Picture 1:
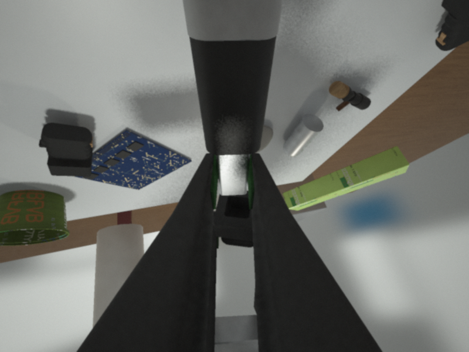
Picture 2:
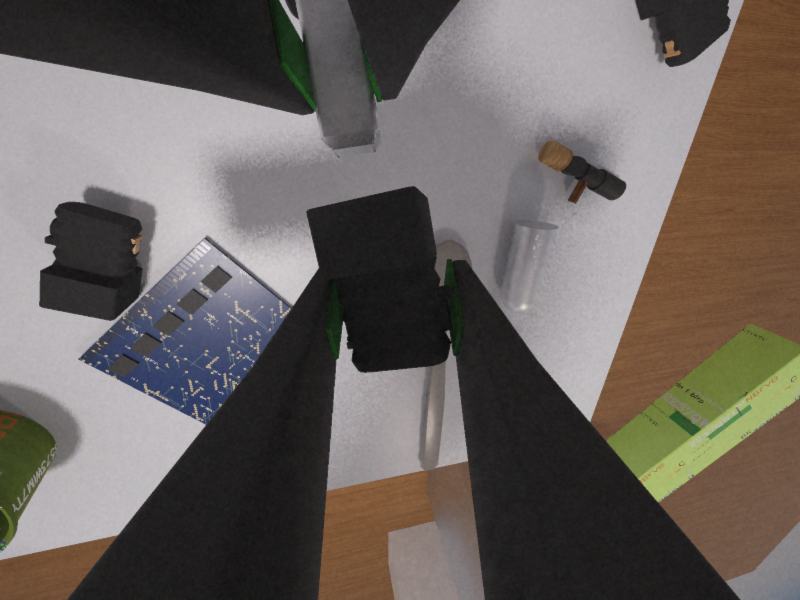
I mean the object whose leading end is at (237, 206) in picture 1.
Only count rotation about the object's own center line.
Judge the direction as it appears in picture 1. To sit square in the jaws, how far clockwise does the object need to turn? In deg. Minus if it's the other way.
-11.6
